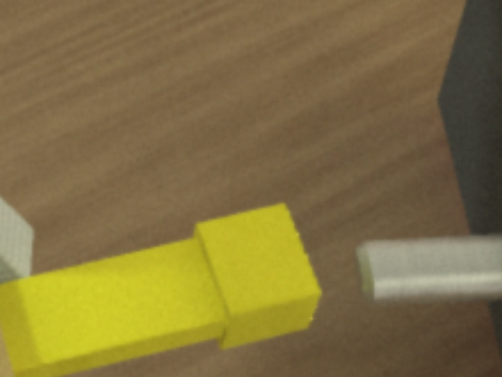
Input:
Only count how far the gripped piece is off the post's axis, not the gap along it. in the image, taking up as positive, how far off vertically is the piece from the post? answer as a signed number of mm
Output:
+2 mm

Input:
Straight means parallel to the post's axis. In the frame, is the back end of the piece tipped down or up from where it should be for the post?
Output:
down

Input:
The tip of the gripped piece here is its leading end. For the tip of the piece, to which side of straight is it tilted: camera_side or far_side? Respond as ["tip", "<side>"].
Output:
["tip", "far_side"]

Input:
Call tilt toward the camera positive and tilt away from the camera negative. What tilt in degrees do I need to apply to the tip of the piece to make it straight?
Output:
+7°
